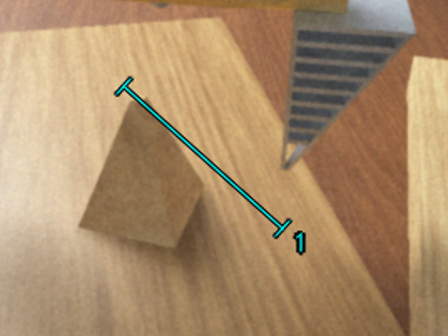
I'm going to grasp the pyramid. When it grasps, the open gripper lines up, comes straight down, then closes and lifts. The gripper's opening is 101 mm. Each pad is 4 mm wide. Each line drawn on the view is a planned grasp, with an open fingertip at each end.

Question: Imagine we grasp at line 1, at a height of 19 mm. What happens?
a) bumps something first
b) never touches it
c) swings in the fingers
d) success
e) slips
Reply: b
